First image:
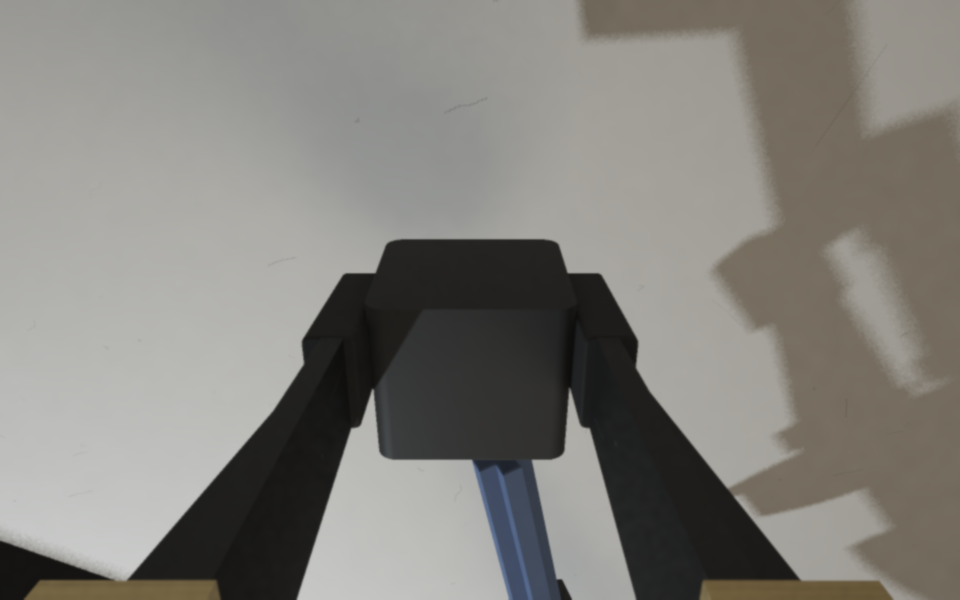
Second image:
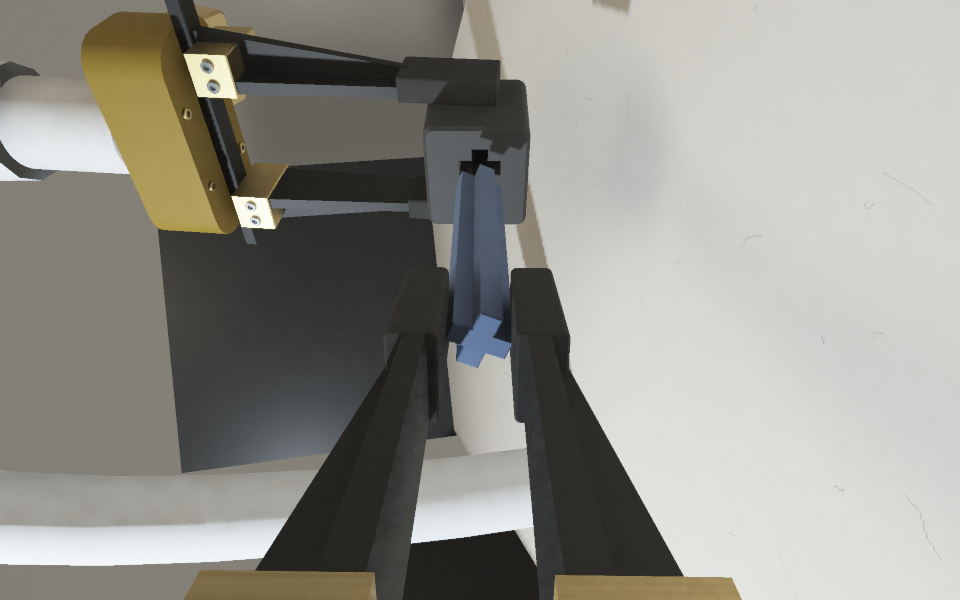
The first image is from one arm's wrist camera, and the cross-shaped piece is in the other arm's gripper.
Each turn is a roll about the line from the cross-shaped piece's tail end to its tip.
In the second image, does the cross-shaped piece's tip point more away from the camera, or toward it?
Away
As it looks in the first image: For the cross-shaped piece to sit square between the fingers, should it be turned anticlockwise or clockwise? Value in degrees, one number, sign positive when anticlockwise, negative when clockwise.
-22.5
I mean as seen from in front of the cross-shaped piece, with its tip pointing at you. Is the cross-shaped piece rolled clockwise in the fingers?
No
